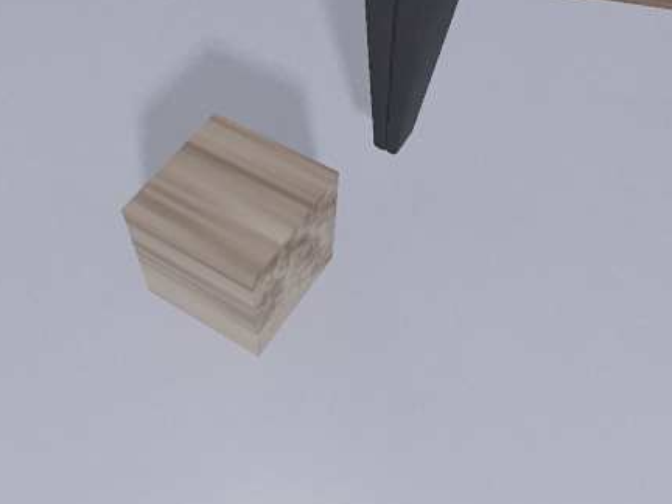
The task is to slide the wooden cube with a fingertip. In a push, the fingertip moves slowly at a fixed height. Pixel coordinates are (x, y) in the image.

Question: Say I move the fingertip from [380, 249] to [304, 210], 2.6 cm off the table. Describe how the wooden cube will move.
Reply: It slides, and turns counterclockwise by about 10° (seen from above).
